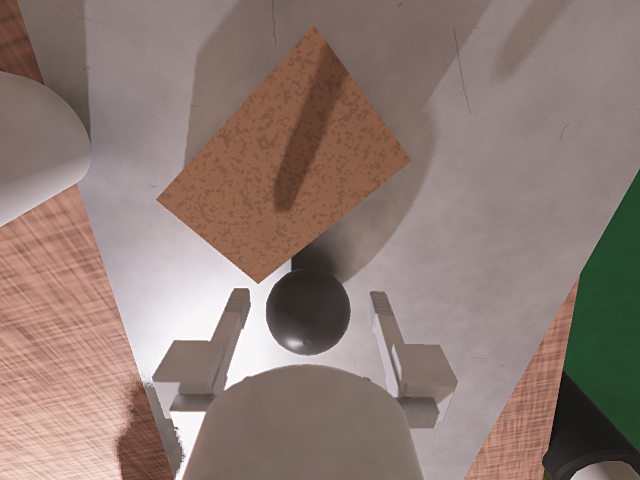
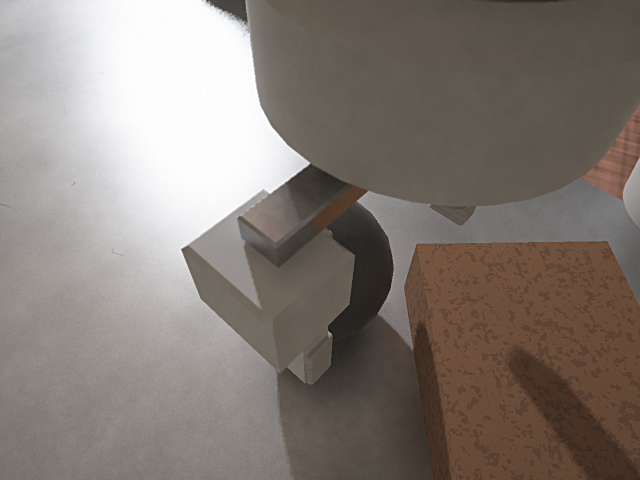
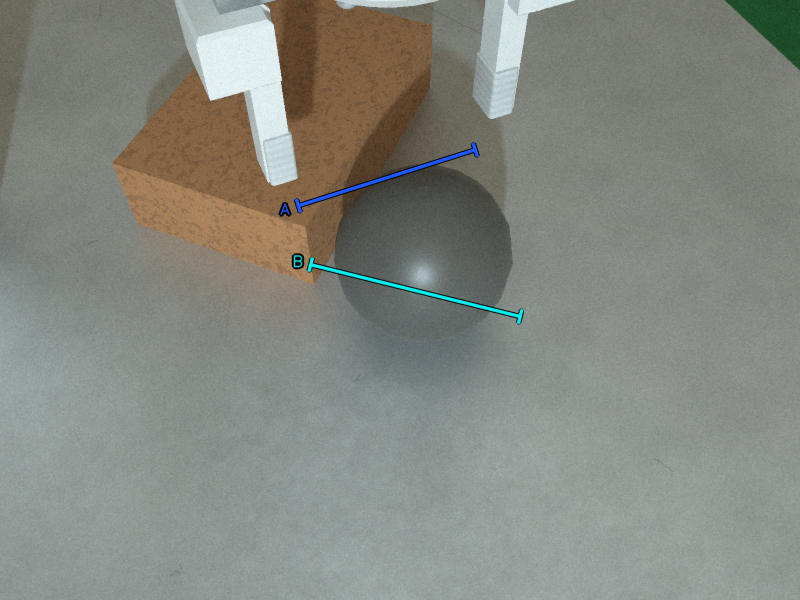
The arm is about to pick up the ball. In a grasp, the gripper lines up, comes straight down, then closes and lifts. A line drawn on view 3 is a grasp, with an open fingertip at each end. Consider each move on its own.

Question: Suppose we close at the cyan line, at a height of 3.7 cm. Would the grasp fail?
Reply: Yes.

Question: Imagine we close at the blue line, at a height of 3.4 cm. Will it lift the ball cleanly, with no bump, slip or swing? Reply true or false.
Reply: false

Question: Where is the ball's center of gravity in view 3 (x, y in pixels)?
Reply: [423, 253]
